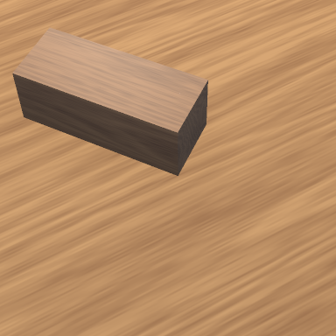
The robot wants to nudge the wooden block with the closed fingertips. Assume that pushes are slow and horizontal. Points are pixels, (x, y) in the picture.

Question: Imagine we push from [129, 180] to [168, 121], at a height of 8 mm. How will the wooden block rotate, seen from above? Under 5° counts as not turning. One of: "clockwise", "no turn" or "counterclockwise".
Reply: counterclockwise
